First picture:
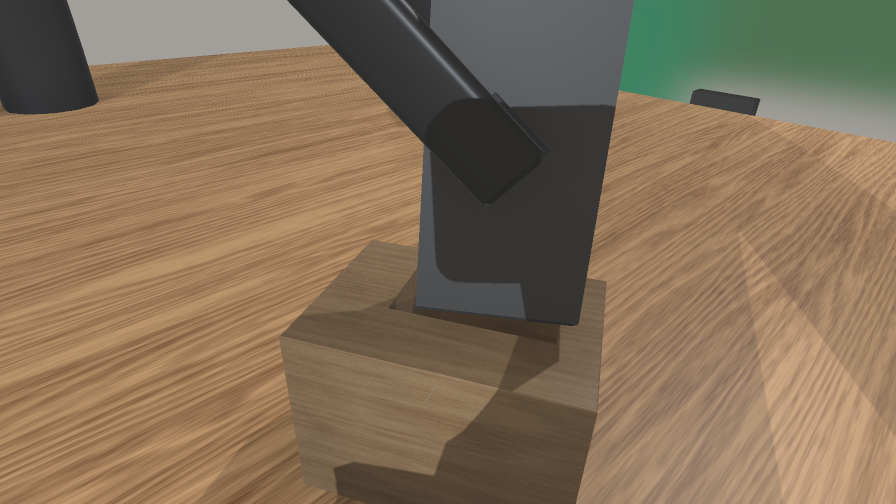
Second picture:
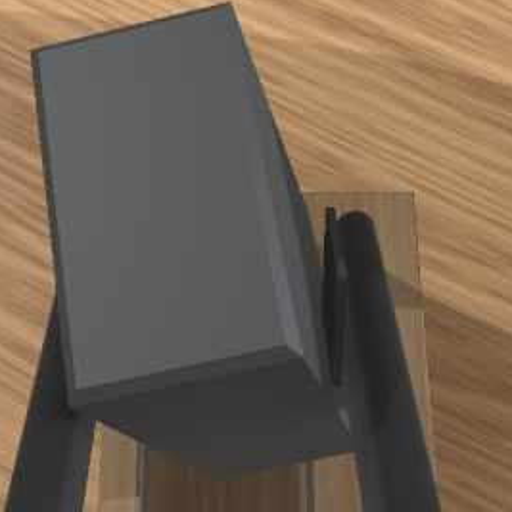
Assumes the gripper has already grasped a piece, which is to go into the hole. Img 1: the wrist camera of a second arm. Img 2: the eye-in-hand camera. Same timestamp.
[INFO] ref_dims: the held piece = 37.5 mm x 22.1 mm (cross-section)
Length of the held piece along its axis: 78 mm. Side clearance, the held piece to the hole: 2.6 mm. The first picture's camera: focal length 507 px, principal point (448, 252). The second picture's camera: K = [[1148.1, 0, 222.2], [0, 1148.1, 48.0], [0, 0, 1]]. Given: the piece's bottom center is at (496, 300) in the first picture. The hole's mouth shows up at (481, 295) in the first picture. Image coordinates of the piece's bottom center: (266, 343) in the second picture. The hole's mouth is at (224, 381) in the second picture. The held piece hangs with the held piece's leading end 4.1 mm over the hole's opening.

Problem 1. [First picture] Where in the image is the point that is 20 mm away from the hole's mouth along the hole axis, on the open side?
(486, 229)

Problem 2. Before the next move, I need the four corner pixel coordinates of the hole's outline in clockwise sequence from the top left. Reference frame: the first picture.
(423, 258), (567, 284), (556, 344), (388, 308)

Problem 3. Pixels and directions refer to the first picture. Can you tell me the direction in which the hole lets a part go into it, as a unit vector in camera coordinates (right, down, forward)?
[-0.03, 0.87, 0.49]

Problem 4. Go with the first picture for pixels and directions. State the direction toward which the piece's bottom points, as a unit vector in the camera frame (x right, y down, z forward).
[-0.07, 0.94, 0.33]

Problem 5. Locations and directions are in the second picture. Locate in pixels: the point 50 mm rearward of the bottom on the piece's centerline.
(206, 261)

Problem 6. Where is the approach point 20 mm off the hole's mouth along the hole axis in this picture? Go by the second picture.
(225, 356)

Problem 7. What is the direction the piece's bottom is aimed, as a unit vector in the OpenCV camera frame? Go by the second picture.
[0.18, 0.42, 0.89]

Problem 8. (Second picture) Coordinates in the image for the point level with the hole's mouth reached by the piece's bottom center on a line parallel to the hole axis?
(265, 348)

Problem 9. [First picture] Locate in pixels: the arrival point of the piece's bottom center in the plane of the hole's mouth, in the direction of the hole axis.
(495, 313)

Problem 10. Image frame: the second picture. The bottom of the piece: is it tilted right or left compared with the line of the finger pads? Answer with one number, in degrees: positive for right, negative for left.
+10.1

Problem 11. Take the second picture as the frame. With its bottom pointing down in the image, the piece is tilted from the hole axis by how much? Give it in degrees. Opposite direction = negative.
-0.8

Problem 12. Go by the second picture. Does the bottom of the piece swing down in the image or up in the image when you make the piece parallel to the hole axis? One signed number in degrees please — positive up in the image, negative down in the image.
-0.8

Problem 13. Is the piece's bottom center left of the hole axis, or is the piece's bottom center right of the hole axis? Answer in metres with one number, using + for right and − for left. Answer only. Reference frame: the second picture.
+0.0066

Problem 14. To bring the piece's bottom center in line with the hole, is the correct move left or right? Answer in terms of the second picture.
left

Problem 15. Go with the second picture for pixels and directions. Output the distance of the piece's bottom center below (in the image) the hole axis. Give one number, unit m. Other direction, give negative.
-0.0052

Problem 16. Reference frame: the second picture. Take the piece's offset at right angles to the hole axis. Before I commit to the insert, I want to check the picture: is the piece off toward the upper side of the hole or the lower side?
It's off toward the upper side in the picture.

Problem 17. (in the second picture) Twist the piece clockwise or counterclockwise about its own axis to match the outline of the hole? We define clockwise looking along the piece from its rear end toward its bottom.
clockwise

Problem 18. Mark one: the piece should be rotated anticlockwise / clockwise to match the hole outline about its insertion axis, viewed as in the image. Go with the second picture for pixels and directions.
clockwise

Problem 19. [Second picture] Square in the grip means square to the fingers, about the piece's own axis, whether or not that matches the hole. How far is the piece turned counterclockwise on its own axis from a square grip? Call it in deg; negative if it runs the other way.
+10.0

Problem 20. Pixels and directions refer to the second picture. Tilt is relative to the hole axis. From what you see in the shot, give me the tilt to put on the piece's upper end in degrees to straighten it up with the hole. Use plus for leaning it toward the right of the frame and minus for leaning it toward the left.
10.1°

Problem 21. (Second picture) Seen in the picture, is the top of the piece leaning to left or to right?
left

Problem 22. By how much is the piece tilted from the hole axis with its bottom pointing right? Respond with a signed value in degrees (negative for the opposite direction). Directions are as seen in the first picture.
-1.1

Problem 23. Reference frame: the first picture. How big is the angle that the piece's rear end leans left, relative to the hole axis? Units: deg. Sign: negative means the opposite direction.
-1.1
